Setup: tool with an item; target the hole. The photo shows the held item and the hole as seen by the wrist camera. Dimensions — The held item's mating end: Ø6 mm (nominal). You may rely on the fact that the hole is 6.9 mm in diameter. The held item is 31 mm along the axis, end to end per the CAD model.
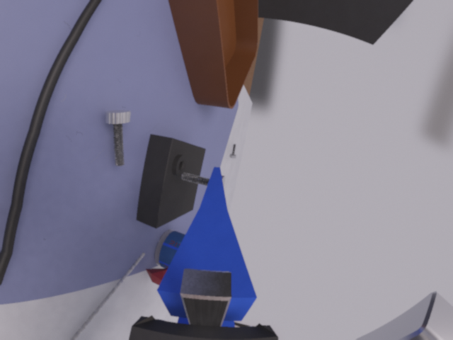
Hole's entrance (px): (181, 165)
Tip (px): (183, 176)
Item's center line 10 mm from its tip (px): (195, 179)
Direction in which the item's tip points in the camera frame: [-0.96, -0.21, 0.18]
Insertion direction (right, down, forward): [-0.95, -0.22, 0.21]

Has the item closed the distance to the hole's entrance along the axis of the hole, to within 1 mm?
No
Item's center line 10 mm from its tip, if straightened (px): (195, 179)
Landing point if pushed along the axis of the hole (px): (178, 174)

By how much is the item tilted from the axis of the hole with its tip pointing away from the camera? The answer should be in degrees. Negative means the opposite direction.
-1
